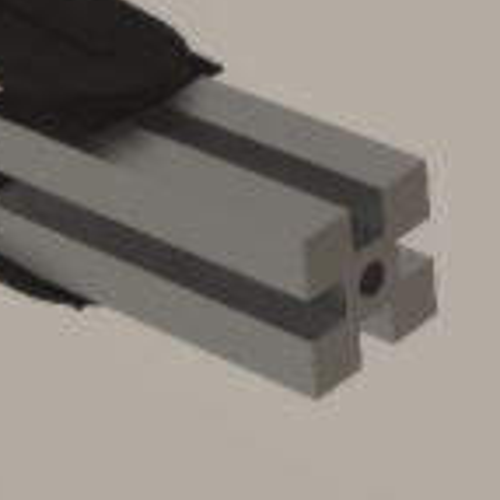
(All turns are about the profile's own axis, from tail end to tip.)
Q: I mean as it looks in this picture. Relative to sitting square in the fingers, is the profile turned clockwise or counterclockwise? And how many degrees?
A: counterclockwise, 7°
